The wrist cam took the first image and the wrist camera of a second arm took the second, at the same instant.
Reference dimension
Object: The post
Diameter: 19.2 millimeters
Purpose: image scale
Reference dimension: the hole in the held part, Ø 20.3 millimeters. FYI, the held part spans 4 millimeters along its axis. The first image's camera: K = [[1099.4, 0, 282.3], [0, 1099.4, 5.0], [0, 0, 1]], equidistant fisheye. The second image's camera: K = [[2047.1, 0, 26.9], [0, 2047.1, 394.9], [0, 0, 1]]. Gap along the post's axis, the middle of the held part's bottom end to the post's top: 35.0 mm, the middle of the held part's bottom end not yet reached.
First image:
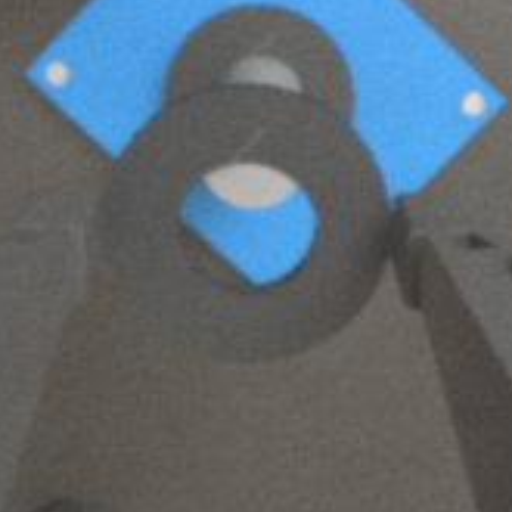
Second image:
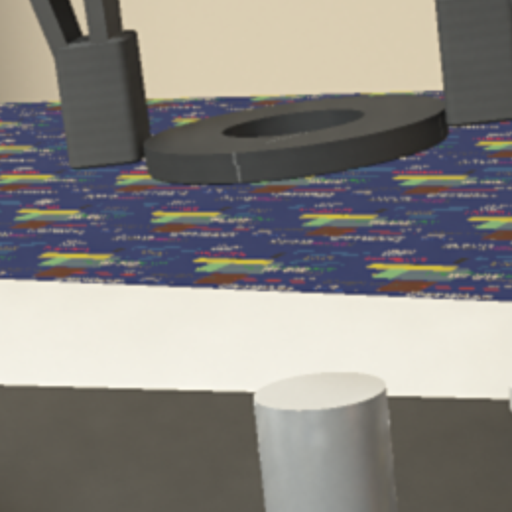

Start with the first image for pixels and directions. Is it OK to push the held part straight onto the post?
Yes. It's lined up and straight, so slide it straight on.
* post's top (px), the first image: (253, 157)
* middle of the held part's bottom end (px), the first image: (246, 221)
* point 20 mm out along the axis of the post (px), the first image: (249, 189)
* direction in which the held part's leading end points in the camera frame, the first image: [-0.02, -0.13, 0.99]
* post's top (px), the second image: (319, 390)
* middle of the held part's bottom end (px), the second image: (296, 153)
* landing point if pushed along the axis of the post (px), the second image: (320, 389)
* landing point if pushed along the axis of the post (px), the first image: (252, 159)
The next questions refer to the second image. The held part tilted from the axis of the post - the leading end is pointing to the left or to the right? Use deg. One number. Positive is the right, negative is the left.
1.1
